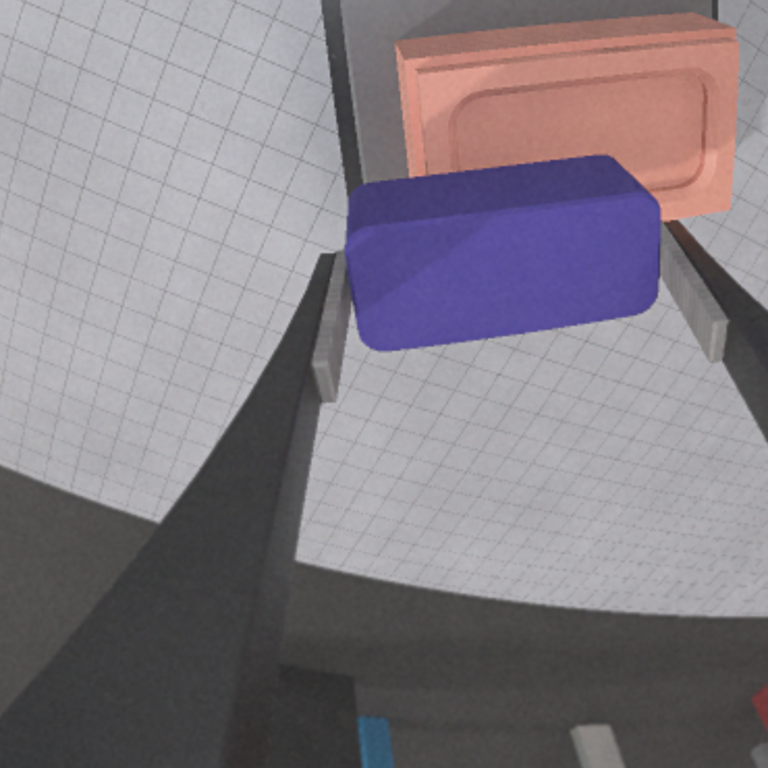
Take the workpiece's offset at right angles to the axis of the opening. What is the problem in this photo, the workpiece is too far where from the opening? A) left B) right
A

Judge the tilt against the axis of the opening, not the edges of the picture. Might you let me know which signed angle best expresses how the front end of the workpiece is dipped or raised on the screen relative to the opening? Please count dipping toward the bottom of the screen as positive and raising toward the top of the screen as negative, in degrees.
+2.6°

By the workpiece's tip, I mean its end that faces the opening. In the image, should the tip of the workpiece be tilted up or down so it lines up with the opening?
up

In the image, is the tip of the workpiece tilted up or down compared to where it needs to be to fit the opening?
down

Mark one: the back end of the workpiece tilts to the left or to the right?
left

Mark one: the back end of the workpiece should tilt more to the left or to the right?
right

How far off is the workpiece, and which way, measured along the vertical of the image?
11 mm toward the bottom

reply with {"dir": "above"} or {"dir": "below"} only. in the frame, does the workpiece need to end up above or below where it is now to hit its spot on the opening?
{"dir": "above"}

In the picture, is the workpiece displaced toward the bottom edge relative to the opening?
Yes
